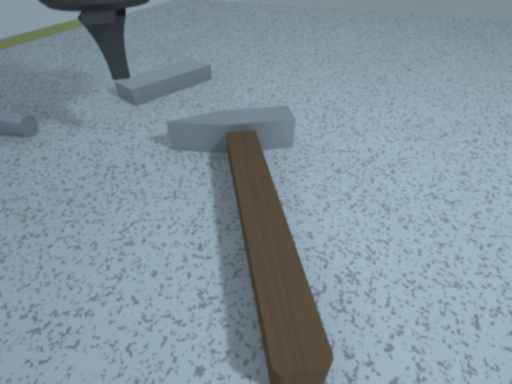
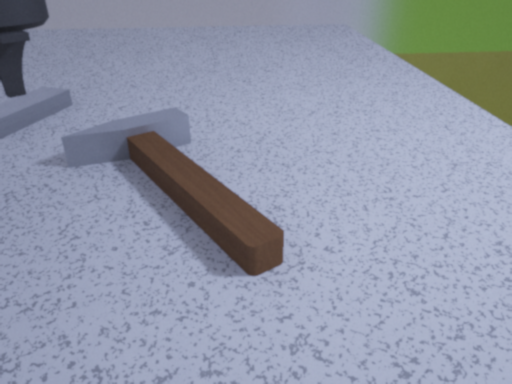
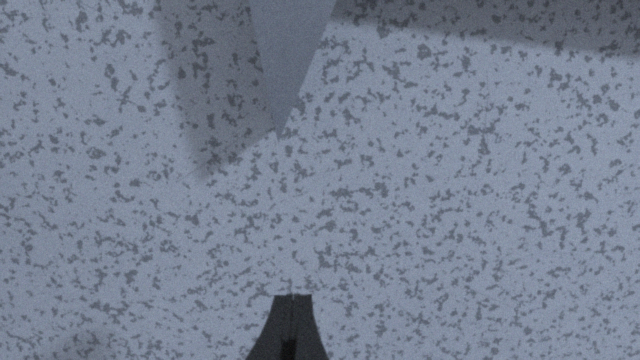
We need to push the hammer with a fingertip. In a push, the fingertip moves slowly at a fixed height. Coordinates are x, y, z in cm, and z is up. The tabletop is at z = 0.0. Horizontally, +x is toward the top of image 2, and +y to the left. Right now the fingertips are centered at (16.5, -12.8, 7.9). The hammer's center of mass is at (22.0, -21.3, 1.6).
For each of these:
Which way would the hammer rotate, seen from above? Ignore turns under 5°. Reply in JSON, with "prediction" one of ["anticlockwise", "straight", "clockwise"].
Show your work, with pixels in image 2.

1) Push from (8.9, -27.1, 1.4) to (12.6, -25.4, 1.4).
Center of mass: (144, 139)
Path: (183, 210) to (169, 186)
Looking along the push, its line passes 0.1 cm left of the center of mass.
That leaves almost no lever to turn it.
Answer: {"prediction": "straight"}
